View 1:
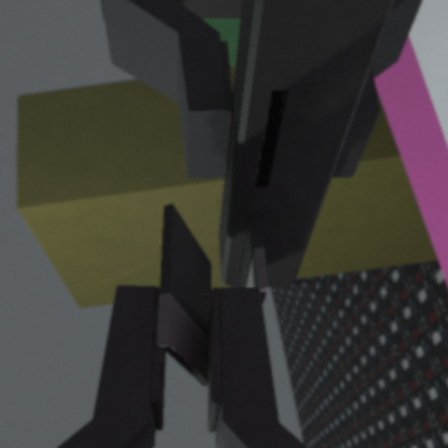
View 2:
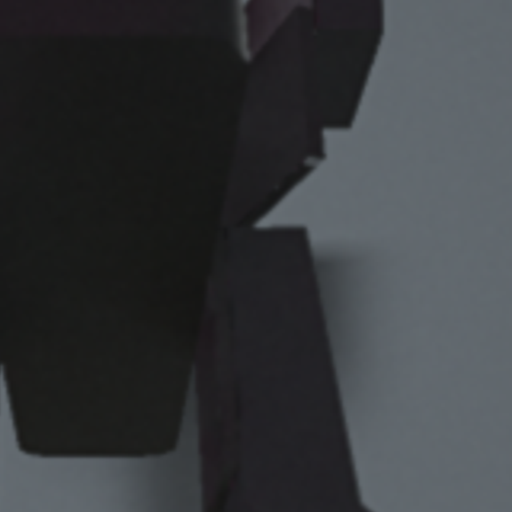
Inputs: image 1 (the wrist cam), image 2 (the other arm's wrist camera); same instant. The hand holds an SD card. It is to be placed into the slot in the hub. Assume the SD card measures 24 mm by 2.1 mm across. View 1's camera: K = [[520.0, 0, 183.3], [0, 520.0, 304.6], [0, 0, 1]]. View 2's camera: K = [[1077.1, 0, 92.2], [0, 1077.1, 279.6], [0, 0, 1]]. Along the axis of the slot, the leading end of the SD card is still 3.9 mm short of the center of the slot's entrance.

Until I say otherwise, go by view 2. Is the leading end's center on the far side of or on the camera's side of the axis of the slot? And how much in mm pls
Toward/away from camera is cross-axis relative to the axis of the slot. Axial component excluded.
far side, 25 mm
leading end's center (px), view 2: [262, 211]
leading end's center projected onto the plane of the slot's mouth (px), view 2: [265, 239]
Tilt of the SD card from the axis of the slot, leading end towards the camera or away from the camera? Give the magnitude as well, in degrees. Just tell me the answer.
towards, 1 deg
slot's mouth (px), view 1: [269, 144]
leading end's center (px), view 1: [189, 235]
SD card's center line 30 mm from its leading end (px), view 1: [187, 357]
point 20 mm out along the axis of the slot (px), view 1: [280, 228]
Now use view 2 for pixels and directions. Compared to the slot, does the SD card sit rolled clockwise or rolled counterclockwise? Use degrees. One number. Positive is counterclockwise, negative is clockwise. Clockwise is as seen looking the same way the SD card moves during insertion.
22
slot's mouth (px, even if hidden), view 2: [140, 119]
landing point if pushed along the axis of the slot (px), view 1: [189, 222]
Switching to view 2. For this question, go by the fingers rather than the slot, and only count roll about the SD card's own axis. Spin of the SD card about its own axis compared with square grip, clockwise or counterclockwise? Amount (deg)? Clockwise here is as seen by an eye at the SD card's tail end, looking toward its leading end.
counterclockwise, 22 deg
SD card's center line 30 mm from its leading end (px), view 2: [251, 16]
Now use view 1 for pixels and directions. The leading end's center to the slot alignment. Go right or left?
right
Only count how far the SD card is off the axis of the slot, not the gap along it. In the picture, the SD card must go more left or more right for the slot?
More right
